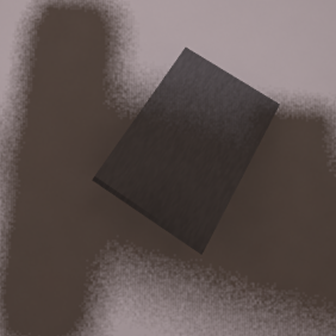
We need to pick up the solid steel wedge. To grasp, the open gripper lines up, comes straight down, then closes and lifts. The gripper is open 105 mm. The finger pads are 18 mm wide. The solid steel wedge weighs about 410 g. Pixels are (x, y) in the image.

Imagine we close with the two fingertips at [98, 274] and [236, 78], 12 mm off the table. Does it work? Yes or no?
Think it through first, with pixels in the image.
Way in: clear.
The fingers overlap it by 11 mm from their tips.
They meet a corner or a slope.
That's too steep for friction to hold.
Answer: No
